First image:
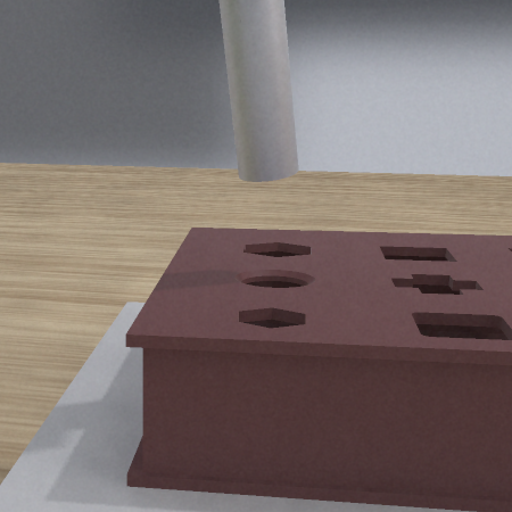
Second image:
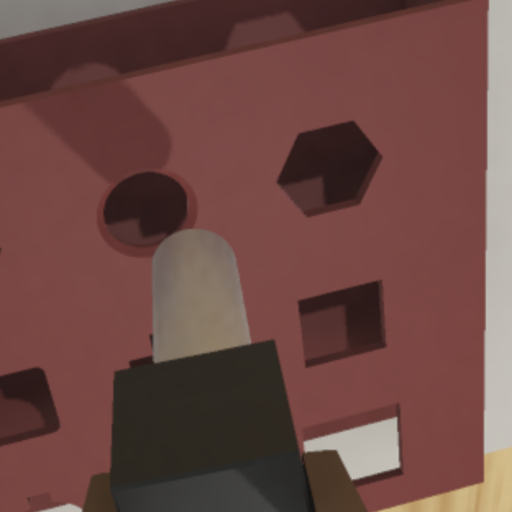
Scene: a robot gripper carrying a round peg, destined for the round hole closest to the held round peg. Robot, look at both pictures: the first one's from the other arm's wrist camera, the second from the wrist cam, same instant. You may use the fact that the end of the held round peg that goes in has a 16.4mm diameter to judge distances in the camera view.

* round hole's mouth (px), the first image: (274, 278)
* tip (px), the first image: (268, 173)
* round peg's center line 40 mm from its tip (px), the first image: (253, 22)
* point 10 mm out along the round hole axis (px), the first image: (276, 242)
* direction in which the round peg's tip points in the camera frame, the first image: [0.15, 0.91, 0.38]
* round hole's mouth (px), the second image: (147, 213)
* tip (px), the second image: (194, 267)
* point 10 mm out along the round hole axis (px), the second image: (156, 237)
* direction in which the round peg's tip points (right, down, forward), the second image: [-0.05, -0.46, 0.88]
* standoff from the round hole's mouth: 28.5 mm
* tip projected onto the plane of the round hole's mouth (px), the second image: (166, 197)
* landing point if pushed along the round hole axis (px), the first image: (264, 274)
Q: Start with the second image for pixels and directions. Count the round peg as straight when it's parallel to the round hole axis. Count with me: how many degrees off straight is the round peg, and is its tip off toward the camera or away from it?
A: 8.5 degrees, away from the camera.
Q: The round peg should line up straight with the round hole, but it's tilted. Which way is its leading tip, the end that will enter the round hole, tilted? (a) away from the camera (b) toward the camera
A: a
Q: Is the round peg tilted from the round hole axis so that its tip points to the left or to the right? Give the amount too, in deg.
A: right, 7.2°
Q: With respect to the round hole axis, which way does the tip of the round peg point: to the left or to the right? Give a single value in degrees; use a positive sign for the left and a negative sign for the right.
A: -7.2
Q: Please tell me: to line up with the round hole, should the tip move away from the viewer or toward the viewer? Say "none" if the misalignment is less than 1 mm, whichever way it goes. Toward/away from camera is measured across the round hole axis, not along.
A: away
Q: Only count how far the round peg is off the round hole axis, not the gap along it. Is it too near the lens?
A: Yes
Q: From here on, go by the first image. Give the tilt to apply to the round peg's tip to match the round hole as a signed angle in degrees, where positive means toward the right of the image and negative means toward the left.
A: -7.5°
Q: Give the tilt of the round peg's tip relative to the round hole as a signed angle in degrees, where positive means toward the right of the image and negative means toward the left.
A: +7.5°
